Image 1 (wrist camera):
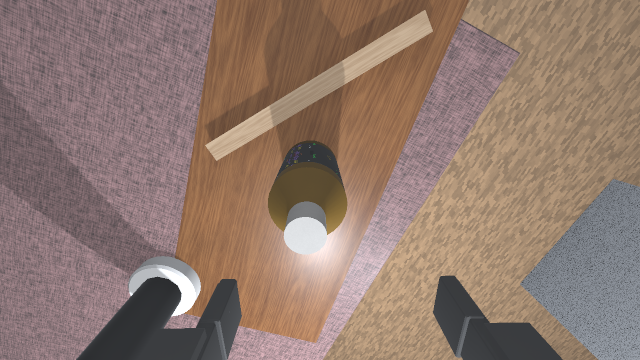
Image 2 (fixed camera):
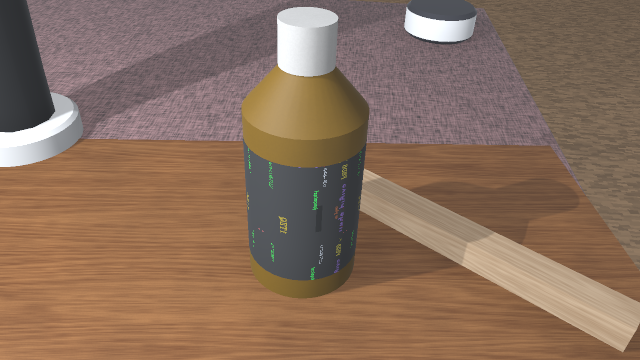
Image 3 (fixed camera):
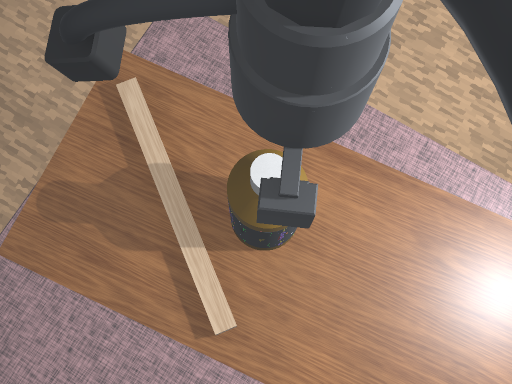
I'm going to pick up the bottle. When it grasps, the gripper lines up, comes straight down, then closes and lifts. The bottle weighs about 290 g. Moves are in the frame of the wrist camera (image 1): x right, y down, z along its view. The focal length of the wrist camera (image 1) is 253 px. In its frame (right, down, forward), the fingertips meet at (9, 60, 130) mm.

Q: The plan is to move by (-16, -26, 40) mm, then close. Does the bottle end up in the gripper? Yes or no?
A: Yes

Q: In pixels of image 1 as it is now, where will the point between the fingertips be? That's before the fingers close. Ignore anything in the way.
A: (309, 231)

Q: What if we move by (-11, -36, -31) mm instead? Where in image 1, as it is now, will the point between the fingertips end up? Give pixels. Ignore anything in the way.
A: (315, 241)

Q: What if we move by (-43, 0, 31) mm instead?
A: (266, 274)

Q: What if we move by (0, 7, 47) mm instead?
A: (333, 275)

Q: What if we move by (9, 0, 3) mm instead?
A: (354, 293)

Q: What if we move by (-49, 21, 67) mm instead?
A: (269, 284)

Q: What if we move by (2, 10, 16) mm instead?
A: (339, 300)

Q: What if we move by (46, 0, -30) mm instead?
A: (461, 331)

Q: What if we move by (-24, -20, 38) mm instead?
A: (297, 239)
